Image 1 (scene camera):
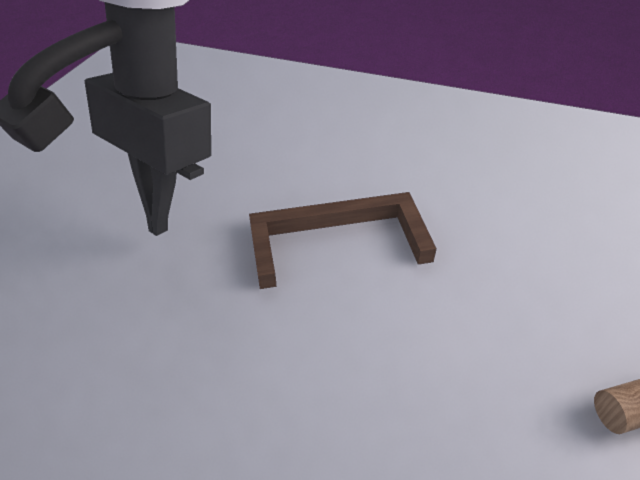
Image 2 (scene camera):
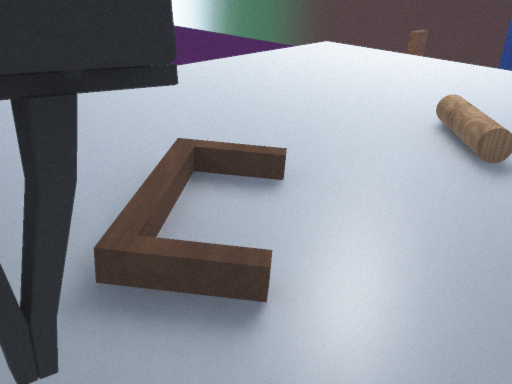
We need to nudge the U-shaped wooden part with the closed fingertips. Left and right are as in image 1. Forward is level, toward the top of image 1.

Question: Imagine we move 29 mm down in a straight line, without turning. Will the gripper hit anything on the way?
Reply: Yes.
